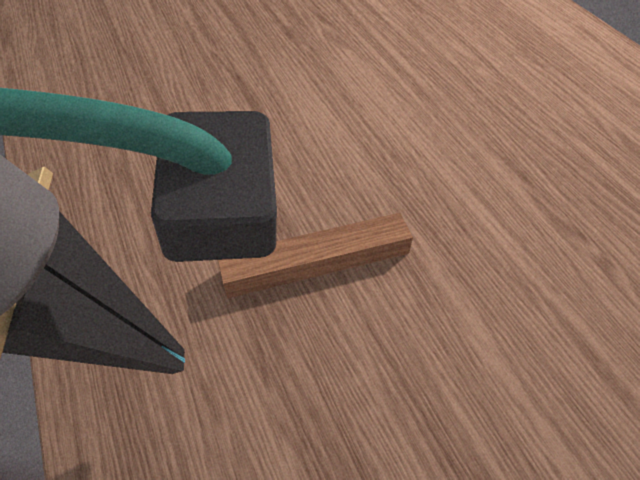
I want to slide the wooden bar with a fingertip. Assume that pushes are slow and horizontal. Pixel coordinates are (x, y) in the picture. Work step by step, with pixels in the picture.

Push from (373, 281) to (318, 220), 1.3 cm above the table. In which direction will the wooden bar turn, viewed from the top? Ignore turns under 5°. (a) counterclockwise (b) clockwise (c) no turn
Center of mass: (316, 254)
Looking along the push, its line passes 2.0 cm right of the center of mass.
Pushing on the right turns it counterclockwise.
Answer: a
